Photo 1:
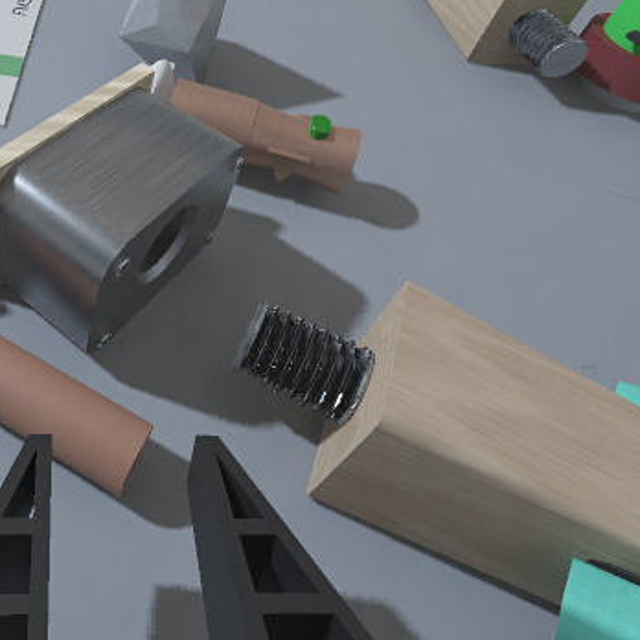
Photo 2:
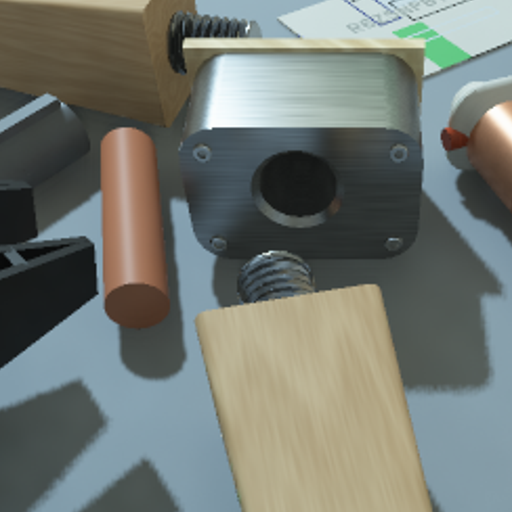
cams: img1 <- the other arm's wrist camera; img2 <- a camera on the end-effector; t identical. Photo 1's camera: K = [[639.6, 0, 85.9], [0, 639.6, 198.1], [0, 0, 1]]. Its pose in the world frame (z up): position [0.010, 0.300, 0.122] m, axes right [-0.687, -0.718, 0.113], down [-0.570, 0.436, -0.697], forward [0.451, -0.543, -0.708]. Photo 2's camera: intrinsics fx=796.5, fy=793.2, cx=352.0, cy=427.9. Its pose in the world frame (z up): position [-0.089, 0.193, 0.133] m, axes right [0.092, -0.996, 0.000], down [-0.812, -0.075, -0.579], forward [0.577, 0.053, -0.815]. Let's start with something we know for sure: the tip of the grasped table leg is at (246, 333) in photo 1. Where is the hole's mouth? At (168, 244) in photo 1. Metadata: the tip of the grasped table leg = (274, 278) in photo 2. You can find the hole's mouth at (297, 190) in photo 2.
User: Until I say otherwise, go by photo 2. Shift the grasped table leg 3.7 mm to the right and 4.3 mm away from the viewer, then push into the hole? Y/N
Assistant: No. That move goes the wrong way. Tilt the grasped table leg's rear end 13° to the left, pivoting on its tip. Move the grasped table leg 3.7 mm to the right and 4.3 mm toward the viewer. Then slide it straight in.
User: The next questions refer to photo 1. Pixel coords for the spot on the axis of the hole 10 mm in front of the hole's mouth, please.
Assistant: (207, 271)
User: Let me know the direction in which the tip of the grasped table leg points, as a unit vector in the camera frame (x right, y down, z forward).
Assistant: [-0.88, -0.41, 0.25]
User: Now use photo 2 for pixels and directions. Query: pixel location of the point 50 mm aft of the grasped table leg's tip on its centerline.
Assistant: (323, 480)
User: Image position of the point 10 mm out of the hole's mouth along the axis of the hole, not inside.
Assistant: (295, 220)
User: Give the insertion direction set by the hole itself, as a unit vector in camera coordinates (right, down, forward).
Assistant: [0.00, -0.81, 0.58]
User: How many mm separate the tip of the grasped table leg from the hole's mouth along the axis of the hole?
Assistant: 23.4 mm
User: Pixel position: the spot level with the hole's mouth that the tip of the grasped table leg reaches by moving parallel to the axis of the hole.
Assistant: (280, 204)
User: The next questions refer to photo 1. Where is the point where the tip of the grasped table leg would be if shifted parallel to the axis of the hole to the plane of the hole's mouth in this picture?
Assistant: (153, 266)
